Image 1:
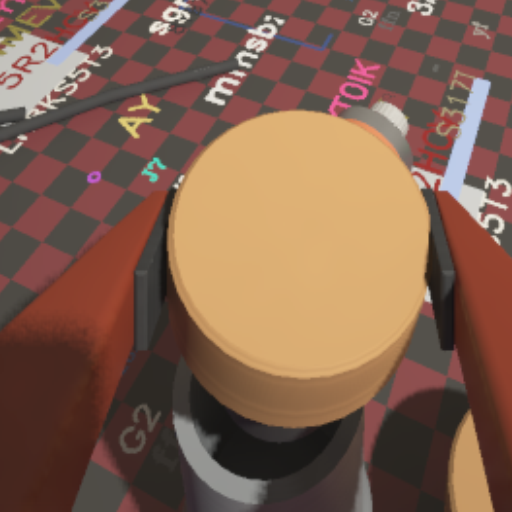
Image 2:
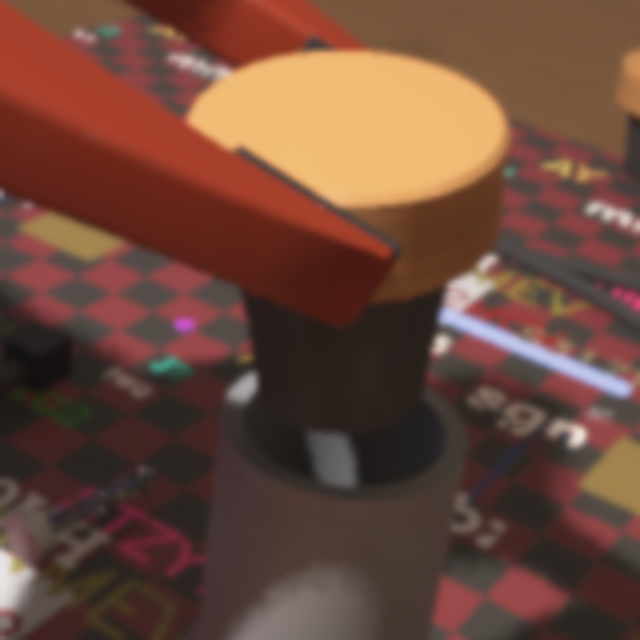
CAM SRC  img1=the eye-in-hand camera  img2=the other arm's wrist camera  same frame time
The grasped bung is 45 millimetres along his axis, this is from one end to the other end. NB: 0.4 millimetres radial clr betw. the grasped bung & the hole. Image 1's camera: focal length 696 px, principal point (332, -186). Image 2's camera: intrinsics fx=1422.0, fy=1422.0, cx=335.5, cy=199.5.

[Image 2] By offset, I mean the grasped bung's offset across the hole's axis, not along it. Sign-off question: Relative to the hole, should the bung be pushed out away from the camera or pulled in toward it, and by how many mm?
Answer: Out away from the camera, 2.5 mm

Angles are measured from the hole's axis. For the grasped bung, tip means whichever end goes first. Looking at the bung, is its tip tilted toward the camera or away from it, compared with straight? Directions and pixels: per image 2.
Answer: away

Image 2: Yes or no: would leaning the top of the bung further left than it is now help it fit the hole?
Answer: no

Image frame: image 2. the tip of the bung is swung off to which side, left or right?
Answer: right

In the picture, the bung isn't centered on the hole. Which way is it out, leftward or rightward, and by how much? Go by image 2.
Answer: Leftward, 1.7 mm

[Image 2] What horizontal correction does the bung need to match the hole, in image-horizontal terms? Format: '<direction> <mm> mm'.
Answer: right 1.7 mm
